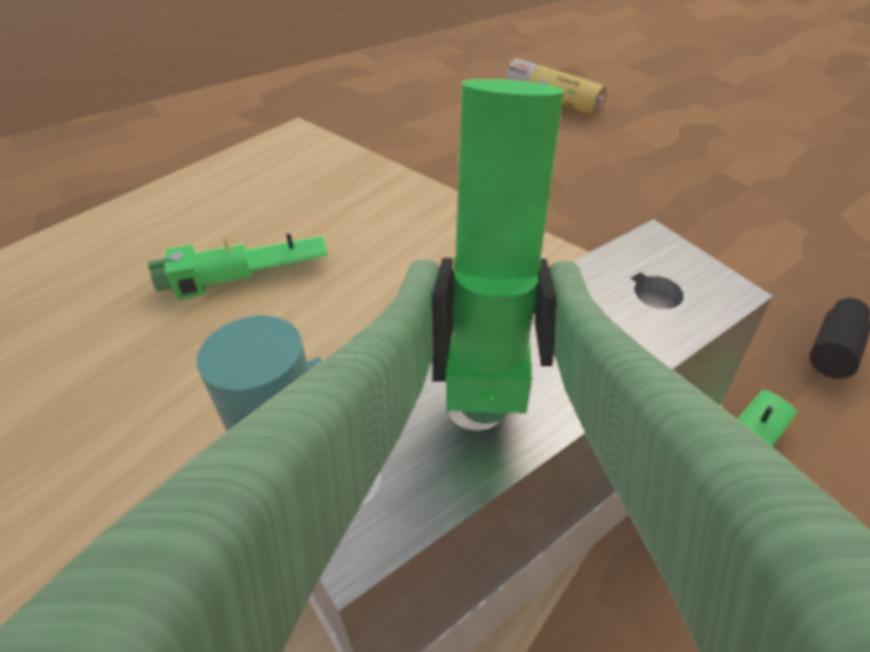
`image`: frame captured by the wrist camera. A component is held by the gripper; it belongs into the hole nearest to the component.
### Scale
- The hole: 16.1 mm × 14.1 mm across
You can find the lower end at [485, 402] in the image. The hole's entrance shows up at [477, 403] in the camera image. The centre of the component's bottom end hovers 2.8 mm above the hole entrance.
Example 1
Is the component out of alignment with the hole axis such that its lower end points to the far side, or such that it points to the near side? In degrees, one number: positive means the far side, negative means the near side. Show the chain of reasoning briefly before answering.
Lower end at [485, 402]
50 mm back along its center line: [501, 216]
If it were straight, that would be at [492, 220]
The difference has a component of 3.9 px to the far side
At about 3.53 px/mm, that's 3.9 / 3.53 = 1.1 mm
Its tail end leans asin(1.1 / 50) = 1° that way, so its lower end points to the near side
Answer: -1
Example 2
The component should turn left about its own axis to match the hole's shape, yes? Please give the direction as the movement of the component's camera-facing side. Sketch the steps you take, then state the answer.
Across its lower end, its midline runs from [459, 401] to [511, 403]
Matched to the hole, that would run from [464, 414] to [505, 390]
So it's rolled about 38° left
Answer: No
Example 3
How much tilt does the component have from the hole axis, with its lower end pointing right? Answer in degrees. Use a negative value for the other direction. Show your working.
Lower end at [485, 402]
50 mm back along its center line: [501, 216]
If it were straight, that would be at [492, 220]
The difference has a component of 9.5 px right
At about 5.96 px/mm, that's 9.5 / 5.96 = 1.6 mm
Its tail end leans asin(1.6 / 50) = 2° that way, so its lower end points left
Answer: -2
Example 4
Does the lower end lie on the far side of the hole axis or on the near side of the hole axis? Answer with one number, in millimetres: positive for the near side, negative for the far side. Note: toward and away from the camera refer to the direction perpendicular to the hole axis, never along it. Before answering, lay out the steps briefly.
Lower end at [485, 402], hole at [477, 403]
Gap along the axis ≈ 2.8 mm
Pushed straight in, it lands at [484, 409]
Its miss has a component of 5.9 px to the near side
Scale that way ≈ 3.61 px/mm
Offset = 5.9 / 3.61 = 1.6 mm
Answer: 1.6
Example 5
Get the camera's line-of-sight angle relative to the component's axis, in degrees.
38
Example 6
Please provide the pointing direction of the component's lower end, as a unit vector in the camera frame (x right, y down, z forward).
[-0.09, 0.74, 0.66]
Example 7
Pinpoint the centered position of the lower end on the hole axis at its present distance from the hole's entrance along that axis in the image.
[477, 396]
